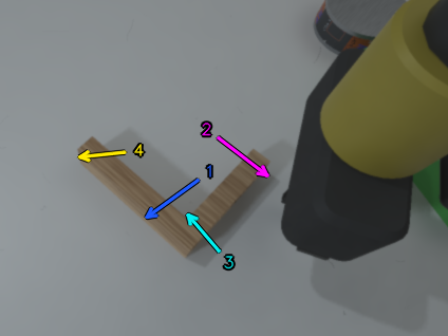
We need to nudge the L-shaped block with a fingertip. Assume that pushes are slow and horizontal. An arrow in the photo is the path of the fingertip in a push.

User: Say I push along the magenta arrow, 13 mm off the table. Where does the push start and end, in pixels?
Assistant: From (218, 138) to (266, 175)

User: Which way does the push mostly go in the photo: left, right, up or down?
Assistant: right

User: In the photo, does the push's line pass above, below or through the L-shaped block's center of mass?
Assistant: Above it

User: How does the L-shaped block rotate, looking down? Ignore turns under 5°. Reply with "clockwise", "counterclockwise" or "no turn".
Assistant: clockwise
